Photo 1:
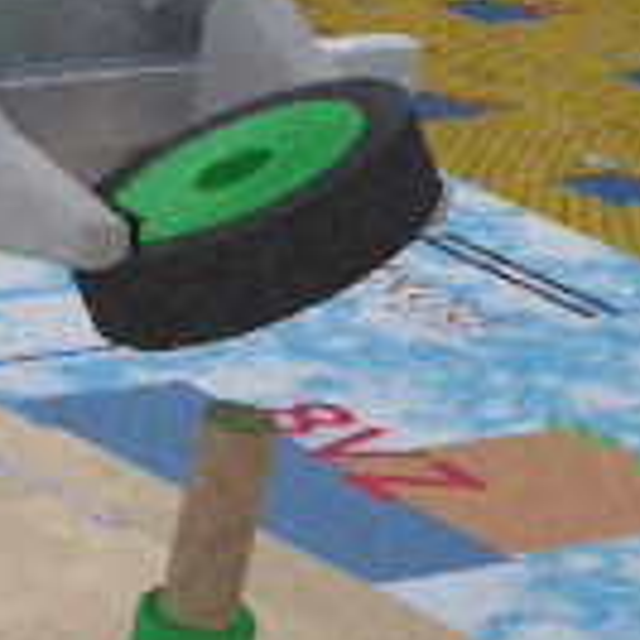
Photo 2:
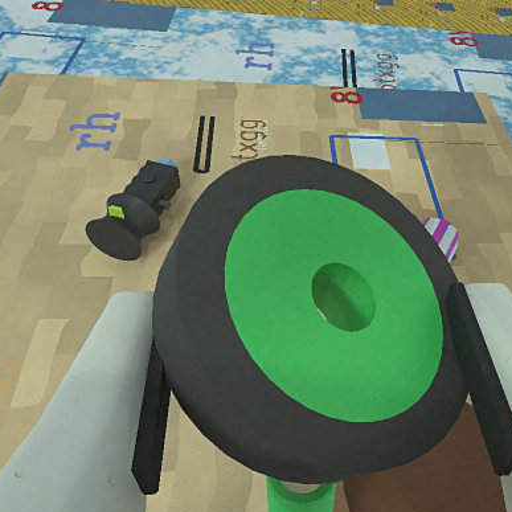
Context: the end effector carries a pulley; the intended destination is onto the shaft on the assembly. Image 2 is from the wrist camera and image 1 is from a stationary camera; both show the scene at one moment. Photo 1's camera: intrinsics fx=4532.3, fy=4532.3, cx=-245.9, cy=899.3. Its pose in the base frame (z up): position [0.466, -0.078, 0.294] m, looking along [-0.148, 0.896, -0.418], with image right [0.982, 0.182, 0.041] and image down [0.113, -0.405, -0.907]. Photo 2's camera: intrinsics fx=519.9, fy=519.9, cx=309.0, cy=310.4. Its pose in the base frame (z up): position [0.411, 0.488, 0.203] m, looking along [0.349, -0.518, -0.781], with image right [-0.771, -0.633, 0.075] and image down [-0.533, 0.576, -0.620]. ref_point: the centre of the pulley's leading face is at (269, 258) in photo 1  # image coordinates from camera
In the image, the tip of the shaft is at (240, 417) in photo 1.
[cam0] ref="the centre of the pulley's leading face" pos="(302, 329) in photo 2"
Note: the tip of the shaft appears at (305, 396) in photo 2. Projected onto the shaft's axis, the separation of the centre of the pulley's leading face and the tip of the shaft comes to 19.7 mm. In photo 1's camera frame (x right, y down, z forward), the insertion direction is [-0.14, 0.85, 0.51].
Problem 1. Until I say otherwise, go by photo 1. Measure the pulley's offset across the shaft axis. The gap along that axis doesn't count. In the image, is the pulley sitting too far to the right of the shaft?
No
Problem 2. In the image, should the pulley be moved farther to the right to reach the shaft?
Yes
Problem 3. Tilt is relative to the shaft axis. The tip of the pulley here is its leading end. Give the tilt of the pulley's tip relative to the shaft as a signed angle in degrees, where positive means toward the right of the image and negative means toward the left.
+33°
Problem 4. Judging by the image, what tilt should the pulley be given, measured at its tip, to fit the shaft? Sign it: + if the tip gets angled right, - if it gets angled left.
-33°
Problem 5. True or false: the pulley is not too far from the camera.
False
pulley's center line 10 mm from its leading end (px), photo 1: (238, 185)
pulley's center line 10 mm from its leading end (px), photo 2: (336, 302)
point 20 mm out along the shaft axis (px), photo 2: (308, 316)
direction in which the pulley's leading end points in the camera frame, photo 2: [-0.47, 0.39, 0.79]
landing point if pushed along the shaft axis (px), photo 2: (299, 407)
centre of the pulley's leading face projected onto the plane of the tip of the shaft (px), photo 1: (236, 408)
